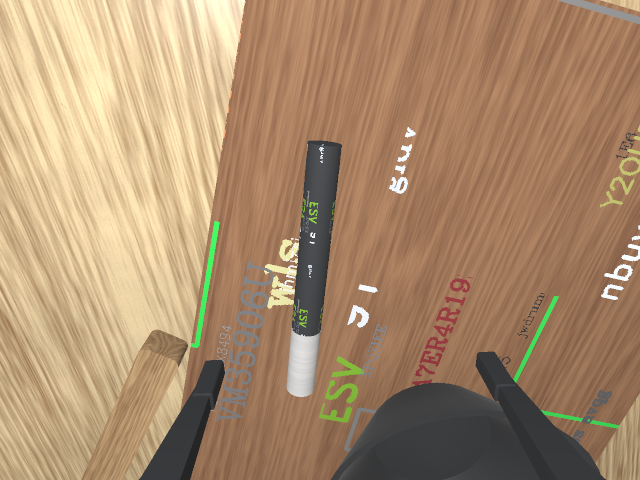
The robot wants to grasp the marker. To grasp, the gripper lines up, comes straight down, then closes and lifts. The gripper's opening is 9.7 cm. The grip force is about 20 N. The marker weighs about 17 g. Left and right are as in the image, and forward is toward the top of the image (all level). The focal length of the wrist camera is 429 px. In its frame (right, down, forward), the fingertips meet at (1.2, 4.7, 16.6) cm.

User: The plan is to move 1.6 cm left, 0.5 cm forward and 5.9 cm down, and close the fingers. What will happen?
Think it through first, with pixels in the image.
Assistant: Open fingertips: (215, 285) and (406, 279)
Their height above the table: 1.4 cm
Way in: clear.
The fingers overlap it by 0.3 cm from their tips.
They meet a corner or a slope.
That's too steep for friction to hold.
Answer: It slips out of the fingers as they lift.
